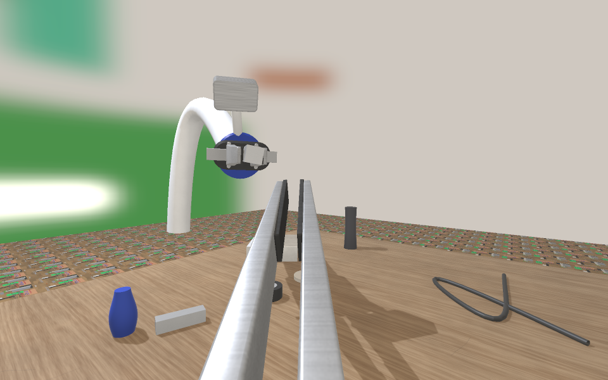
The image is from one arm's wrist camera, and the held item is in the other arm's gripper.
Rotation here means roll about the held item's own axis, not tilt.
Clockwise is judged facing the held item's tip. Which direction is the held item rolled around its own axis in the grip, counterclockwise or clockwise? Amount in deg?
clockwise, 9°
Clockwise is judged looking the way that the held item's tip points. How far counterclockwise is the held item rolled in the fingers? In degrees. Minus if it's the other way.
9
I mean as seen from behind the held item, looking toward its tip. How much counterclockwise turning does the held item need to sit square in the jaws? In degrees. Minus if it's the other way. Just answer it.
-9
